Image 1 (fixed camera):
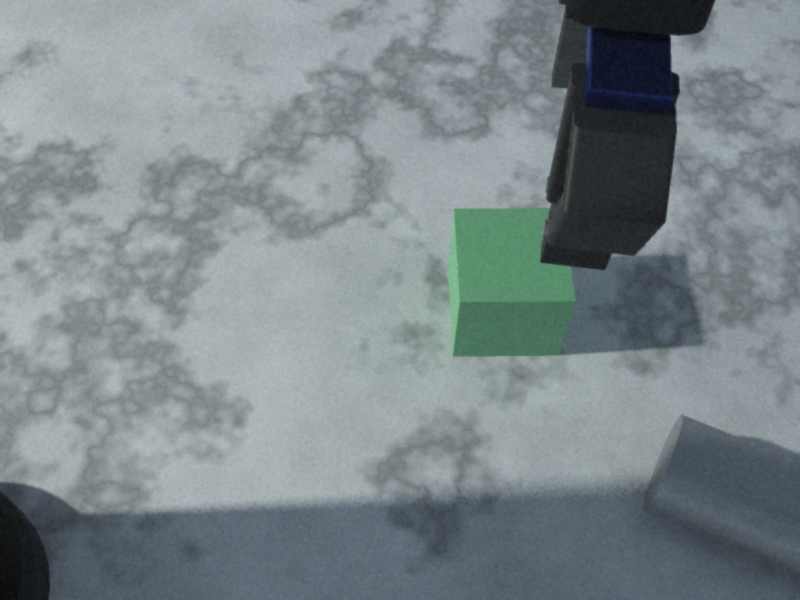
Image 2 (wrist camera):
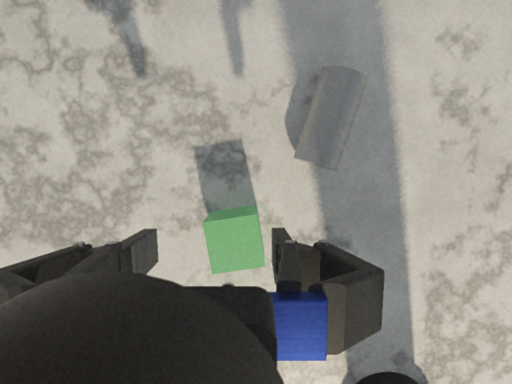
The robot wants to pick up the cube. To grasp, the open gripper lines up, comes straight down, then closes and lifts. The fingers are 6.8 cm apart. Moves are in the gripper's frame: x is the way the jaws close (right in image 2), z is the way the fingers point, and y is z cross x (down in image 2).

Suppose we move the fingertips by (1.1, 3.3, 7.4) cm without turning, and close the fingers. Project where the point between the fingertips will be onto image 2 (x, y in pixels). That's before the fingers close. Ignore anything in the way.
(240, 253)

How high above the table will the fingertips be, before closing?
1.4 cm

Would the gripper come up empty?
No
